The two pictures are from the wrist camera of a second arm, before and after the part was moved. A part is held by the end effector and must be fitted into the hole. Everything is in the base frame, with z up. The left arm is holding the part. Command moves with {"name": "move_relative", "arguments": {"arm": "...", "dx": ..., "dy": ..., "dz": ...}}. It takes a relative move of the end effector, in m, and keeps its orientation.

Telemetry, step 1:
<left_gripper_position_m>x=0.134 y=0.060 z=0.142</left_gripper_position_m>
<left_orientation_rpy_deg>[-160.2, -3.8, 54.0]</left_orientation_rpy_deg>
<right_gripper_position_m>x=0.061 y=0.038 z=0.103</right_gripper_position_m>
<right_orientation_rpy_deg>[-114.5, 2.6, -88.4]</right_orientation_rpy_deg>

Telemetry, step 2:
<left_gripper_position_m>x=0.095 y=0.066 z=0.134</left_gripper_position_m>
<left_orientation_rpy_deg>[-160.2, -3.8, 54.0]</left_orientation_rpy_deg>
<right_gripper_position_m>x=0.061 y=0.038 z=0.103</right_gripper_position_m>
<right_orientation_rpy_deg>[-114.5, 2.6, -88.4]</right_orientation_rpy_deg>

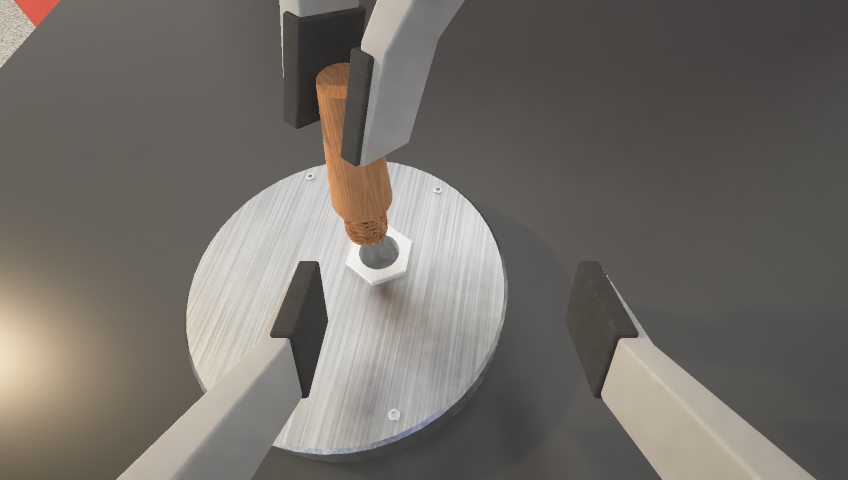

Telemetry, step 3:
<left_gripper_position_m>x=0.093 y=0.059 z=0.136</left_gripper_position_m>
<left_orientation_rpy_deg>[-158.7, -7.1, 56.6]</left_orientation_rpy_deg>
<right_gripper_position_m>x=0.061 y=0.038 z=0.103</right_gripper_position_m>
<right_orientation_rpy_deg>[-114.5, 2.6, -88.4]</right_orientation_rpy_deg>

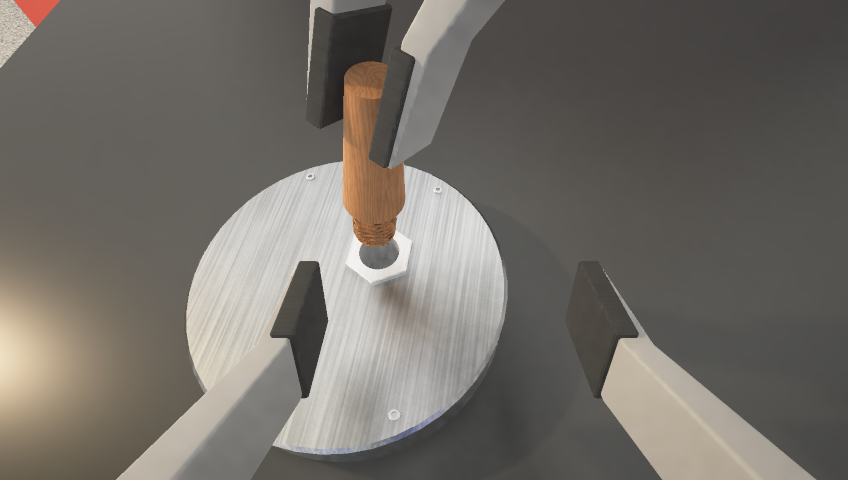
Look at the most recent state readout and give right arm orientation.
[-114.5, 2.6, -88.4]
